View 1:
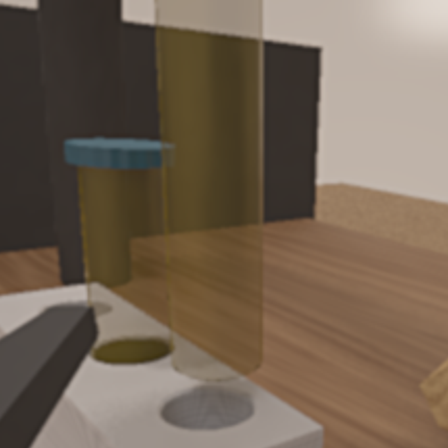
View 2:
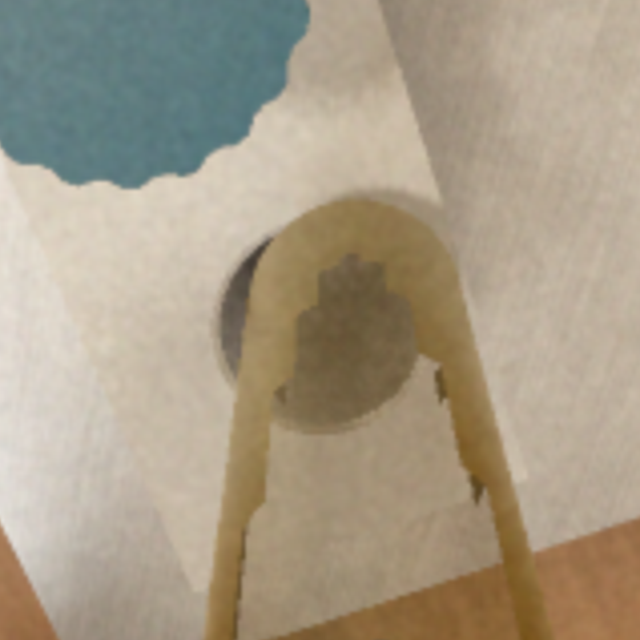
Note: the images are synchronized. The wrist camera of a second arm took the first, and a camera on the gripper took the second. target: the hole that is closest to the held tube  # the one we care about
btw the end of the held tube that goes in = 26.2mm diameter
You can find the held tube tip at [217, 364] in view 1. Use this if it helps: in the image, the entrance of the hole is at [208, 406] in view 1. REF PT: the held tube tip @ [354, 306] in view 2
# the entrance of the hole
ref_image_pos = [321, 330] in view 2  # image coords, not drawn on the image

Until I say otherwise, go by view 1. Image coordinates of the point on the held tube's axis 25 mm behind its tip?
[215, 284]

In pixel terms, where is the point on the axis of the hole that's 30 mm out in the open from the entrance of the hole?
[207, 309]

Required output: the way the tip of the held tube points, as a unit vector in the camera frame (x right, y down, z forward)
[-0.05, 0.95, 0.32]

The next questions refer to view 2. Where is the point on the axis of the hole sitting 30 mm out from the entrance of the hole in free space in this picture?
[325, 408]

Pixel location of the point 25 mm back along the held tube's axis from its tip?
[358, 371]

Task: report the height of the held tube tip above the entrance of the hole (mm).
10

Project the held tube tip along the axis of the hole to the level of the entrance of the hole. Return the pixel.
[352, 283]

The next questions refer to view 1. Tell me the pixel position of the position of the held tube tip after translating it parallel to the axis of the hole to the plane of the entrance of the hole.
[218, 395]

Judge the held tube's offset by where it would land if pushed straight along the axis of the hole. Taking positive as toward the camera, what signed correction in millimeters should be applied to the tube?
+7 mm

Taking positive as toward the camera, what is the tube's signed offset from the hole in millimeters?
-7 mm

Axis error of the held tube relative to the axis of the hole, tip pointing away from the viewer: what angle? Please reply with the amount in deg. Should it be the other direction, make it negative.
0.1

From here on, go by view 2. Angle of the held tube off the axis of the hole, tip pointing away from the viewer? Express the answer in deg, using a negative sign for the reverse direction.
0.1
